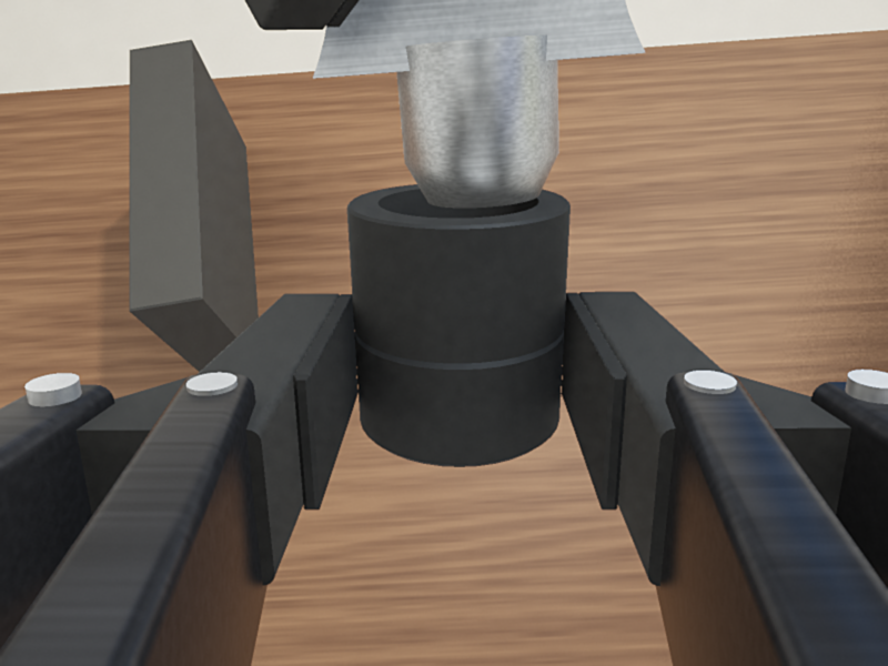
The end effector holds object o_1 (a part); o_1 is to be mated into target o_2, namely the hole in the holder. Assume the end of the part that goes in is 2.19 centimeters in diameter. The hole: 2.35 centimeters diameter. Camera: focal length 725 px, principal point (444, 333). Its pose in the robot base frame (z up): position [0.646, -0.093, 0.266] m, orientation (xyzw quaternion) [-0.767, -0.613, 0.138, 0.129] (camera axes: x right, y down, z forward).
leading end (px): (483, 197)
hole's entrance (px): (458, 200)
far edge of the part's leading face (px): (482, 189)
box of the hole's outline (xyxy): [378, 186, 538, 218]
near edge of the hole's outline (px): (456, 218)
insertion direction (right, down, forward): [0.01, 0.93, 0.37]
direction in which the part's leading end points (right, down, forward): [0.07, 0.94, 0.34]
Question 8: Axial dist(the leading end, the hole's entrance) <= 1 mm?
yes
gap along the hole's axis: 1 mm
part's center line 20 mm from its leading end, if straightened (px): (484, 49)
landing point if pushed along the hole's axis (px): (483, 202)
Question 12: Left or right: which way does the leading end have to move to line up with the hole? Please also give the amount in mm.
left, 4 mm
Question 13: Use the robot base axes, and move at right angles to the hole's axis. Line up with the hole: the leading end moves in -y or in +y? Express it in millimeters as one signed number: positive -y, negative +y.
+3
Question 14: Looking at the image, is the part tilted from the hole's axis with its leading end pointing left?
no
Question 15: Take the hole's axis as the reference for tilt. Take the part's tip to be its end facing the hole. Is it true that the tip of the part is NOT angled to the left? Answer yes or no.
yes
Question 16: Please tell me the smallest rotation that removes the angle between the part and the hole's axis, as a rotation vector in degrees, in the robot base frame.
[-2, 2, -3]
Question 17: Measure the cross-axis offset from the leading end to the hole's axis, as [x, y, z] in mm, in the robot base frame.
[-1.6, -3.4, -0.8]
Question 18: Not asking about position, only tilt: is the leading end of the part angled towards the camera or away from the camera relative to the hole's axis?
towards
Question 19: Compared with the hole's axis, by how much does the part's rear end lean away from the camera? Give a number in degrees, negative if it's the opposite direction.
+1.5
